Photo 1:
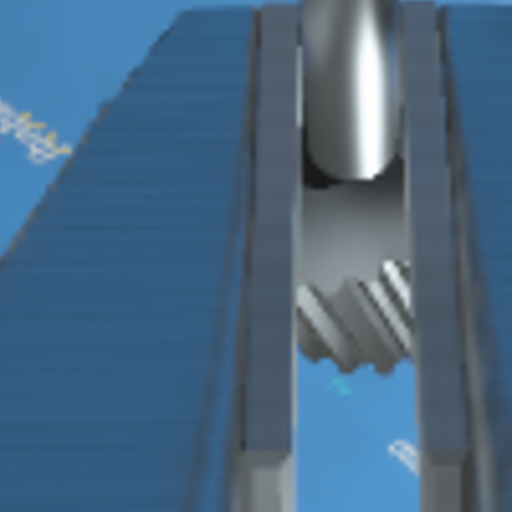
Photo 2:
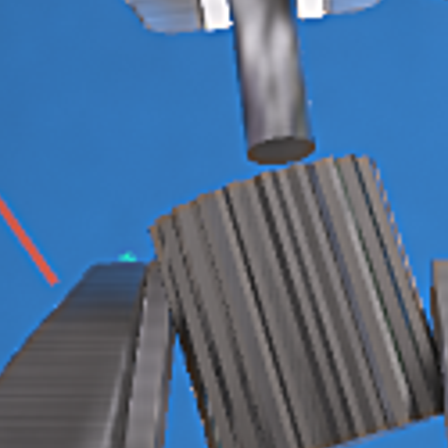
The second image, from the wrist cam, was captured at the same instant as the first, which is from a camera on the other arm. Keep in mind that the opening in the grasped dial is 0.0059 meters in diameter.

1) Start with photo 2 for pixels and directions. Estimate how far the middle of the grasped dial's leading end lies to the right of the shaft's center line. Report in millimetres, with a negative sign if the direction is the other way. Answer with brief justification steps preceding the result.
Leading end at [261, 196], shaft at [281, 151]
Gap along the axis ≈ 3.0 mm
Pushed straight on, it lands at [257, 161]
Its miss has a component of 24.5 px left
Scale that way ≈ 12.41 px/mm
Offset = 24.5 / 12.41 = 2.0 mm
=> -2.0
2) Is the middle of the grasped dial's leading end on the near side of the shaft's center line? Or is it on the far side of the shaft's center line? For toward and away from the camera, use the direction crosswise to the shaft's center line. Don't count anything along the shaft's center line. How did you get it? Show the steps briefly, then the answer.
Photo 2: leading end at [261, 196], shaft at [281, 151]
Photo 1: leading end at [321, 142], shaft at [352, 138]
Let g be the gap along the axis, d the offset away from photo 2's camera, and s the offset to the right in photo 2
s ≈ -2.0 mm
In photo 2 it looks 3.3 mm out along the axis: 0.92 g + 0.38 d = 3.3
In photo 1 it looks 0.2 mm out along the axis: 0.5 g - 0.87 d + 0.01 s = 0.2
Solving: g = 3.0 mm, d = 1.5 mm
=> Far side
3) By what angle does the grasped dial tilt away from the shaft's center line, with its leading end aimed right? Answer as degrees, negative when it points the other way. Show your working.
Leading end at [261, 196]
10 mm back along its center line: [299, 320]
If it were straight, that would be at [277, 320]
The difference has a component of 22.2 px right
At about 12.98 px/mm, that's 22.2 / 12.98 = 1.7 mm
Its rear end leans asin(1.7 / 10) = 10° that way, so its leading end points left
=> -10
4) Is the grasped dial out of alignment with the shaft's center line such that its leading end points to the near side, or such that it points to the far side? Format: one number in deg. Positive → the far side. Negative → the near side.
-11
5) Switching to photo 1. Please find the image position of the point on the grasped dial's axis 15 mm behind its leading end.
[363, 215]
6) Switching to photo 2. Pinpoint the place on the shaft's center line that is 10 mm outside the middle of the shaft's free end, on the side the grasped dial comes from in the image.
[297, 272]
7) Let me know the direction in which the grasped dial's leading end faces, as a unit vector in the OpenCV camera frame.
[-0.28, -0.89, 0.37]
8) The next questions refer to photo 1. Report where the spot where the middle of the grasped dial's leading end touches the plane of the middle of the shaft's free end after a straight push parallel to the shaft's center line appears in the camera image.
[320, 117]
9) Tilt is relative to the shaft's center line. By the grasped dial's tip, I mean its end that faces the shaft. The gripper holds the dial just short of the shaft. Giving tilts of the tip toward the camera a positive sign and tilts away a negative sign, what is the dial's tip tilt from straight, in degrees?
+11°
